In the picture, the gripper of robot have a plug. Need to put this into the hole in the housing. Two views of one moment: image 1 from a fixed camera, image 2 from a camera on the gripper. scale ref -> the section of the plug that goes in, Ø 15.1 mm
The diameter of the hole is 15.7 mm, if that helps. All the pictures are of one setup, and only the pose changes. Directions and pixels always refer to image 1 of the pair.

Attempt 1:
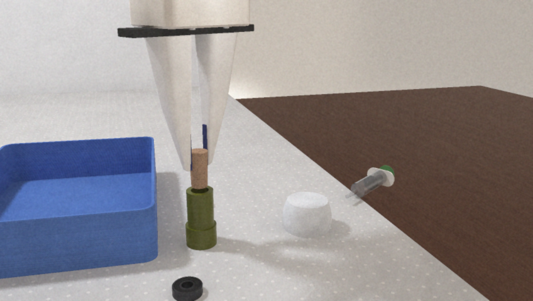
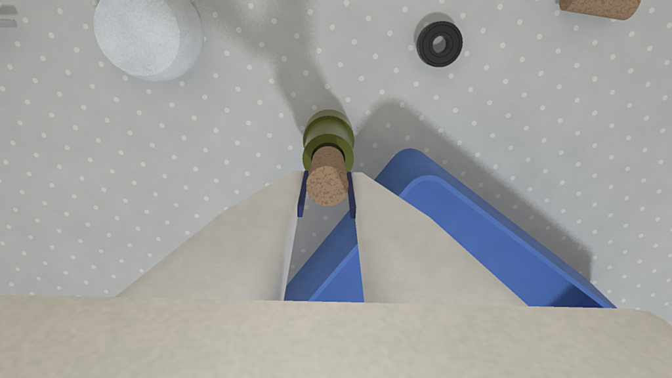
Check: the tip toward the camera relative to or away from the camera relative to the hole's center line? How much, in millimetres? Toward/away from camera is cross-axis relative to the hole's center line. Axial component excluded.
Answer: 0.0 mm

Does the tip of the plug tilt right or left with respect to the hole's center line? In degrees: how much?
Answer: 0.0°

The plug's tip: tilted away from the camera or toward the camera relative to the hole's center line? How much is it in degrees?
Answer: 0.0°
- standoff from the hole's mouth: 3.9 mm

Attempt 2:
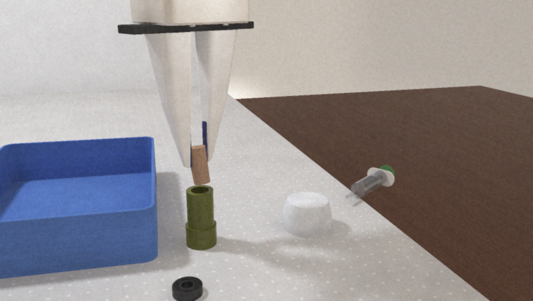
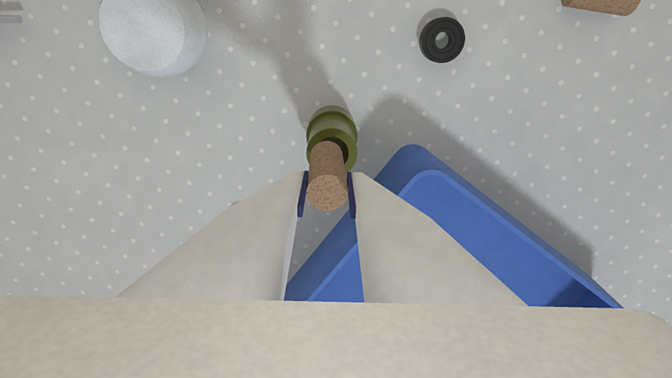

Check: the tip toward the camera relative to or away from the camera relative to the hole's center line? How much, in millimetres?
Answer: away, 0.9 mm

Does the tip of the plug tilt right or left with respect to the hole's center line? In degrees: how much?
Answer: right, 7.7°

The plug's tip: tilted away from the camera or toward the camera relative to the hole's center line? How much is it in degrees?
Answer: toward, 6.8°
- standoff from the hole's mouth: 6.5 mm

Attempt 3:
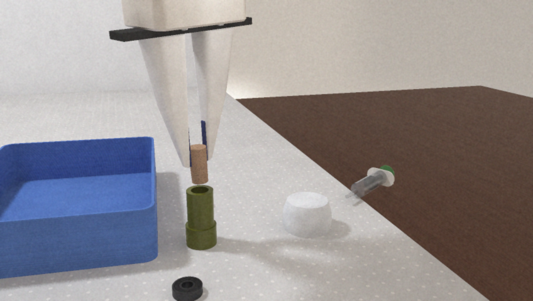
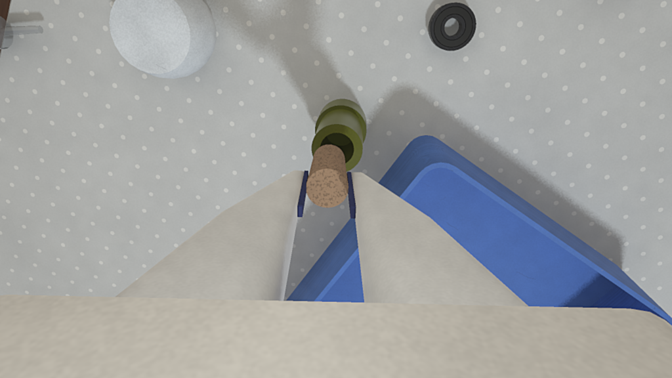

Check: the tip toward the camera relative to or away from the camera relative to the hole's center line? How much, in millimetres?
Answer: away, 4.3 mm

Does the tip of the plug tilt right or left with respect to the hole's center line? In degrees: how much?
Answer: right, 3.3°

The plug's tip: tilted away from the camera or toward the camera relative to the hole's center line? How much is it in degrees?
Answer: away, 1.1°
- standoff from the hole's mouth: 6.4 mm
